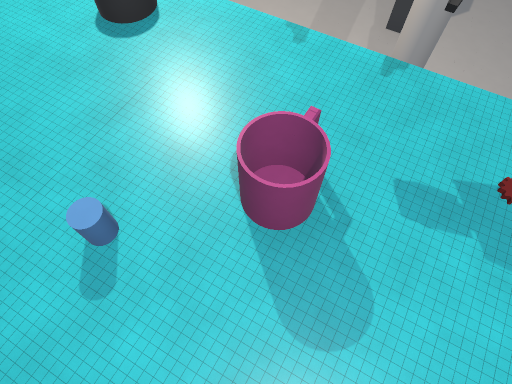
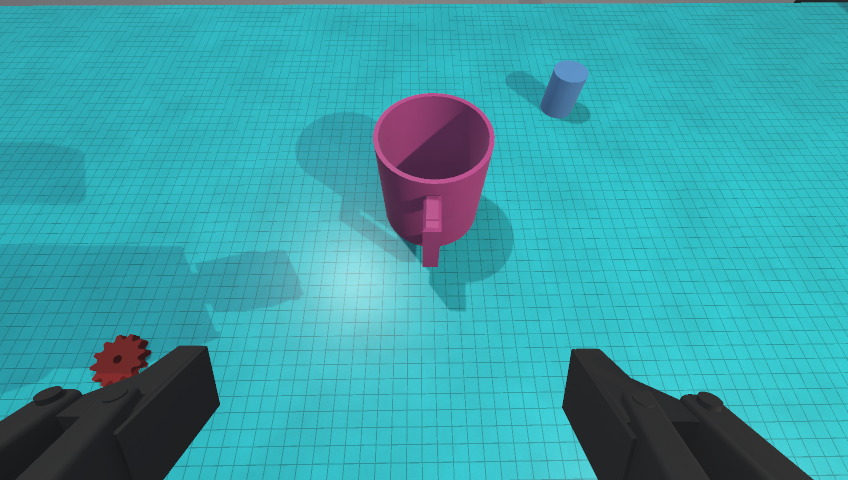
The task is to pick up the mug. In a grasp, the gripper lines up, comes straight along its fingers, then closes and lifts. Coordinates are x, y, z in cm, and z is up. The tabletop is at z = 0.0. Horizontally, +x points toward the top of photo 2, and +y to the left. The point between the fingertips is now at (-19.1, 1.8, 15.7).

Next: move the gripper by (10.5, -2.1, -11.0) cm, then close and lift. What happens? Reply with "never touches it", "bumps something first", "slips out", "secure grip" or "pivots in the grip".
secure grip

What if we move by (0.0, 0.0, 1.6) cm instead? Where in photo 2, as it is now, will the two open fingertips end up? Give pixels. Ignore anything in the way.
(181, 370) and (588, 373)

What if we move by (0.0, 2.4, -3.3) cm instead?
(201, 384) and (473, 386)

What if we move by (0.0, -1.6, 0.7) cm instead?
(257, 373) and (632, 376)

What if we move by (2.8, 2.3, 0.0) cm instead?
(171, 287) and (483, 290)

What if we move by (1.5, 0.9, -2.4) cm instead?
(236, 340) and (512, 342)

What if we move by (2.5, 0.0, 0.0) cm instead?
(235, 297) and (551, 299)

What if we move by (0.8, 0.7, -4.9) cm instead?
(264, 367) and (505, 369)
